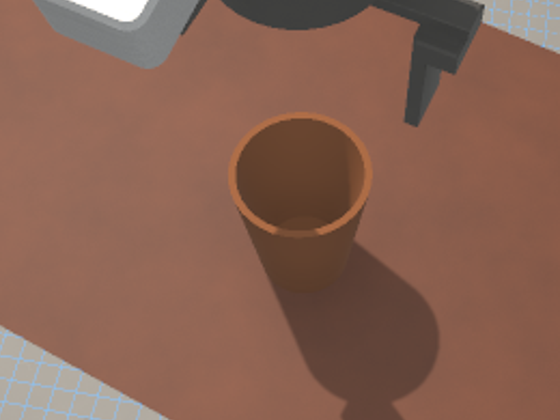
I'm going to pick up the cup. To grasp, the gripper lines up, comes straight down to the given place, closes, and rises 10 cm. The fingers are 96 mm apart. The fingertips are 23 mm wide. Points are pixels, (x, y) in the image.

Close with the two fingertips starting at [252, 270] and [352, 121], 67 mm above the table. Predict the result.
It's held firmly, and lifts cleanly.
